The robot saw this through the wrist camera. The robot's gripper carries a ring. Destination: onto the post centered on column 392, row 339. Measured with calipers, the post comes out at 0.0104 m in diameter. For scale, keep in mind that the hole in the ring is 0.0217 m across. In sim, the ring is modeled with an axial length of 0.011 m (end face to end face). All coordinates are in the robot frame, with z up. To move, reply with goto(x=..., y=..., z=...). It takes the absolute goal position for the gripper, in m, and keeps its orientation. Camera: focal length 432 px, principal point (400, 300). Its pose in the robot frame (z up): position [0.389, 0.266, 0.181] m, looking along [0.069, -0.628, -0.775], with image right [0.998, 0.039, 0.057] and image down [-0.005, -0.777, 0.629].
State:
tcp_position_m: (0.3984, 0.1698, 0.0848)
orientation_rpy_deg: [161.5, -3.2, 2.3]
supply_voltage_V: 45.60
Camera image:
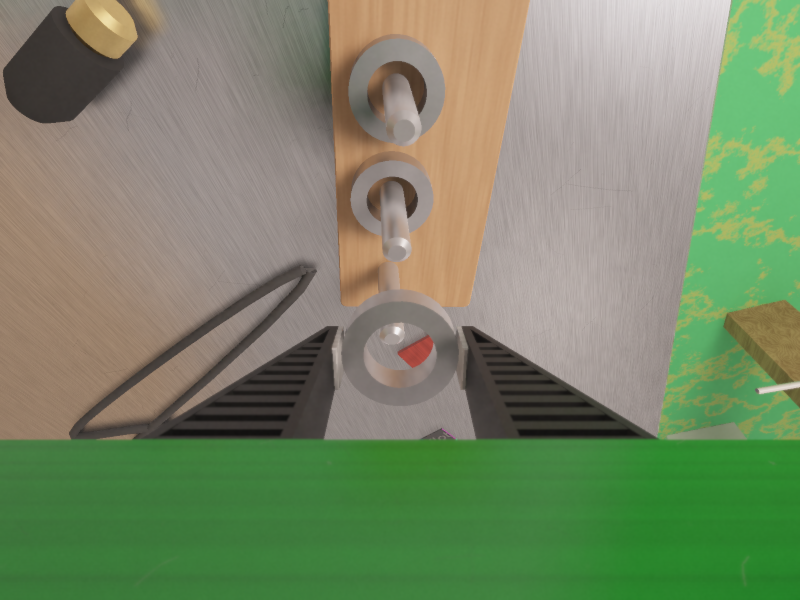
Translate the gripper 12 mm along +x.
goto(x=0.4104, y=0.1698, z=0.0848)
